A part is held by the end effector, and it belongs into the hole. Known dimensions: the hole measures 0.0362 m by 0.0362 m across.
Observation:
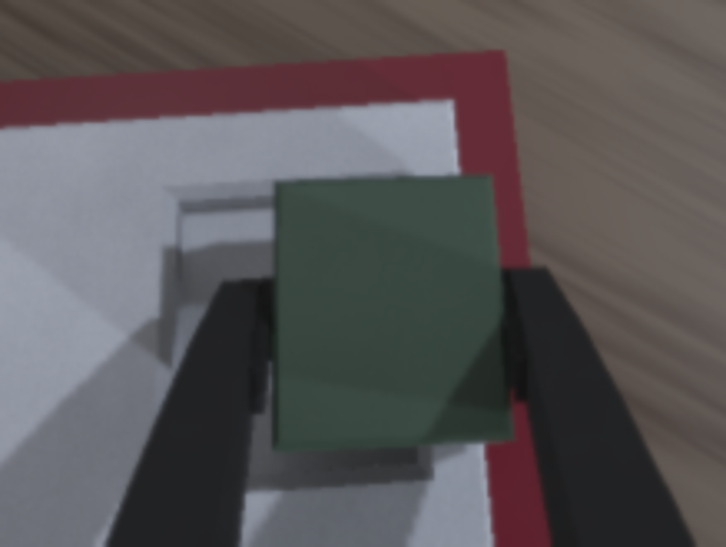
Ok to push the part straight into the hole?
Not yet. Tilt the part's back end 2.9° left, pivoting on its leading end. Move the part 13.7 mm left. Then guide it straight in.
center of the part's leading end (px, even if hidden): (380, 320)
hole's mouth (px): (290, 324)
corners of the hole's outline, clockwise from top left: (175, 199), (401, 184), (419, 463), (166, 481)
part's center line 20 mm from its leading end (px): (387, 306)
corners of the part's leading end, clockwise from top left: (282, 214), (469, 208), (486, 436), (281, 445)

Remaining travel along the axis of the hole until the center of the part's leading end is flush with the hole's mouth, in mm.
Hard to tell from nearly end-on: roughly 0 to 13 mm. A side view would help.
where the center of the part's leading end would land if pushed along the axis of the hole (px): (380, 324)
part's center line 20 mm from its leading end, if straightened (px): (379, 307)
